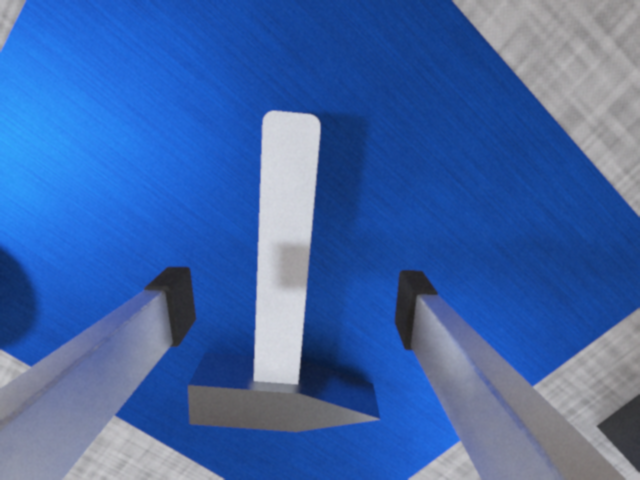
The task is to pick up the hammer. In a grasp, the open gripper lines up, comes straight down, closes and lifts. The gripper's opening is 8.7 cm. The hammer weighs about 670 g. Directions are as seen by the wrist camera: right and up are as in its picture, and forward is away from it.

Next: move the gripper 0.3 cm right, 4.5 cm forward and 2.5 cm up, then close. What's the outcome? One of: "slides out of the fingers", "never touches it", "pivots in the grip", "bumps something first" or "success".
pivots in the grip

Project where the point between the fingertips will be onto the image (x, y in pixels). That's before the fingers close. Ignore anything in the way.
(306, 237)

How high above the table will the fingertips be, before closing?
0.7 cm

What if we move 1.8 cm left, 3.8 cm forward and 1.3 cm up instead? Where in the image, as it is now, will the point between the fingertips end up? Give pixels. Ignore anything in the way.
(267, 260)

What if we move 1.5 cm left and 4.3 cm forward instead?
(274, 282)

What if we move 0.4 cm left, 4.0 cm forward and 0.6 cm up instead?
(294, 272)

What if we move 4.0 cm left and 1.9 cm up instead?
(201, 251)

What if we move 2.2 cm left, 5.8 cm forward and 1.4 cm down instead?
(266, 303)
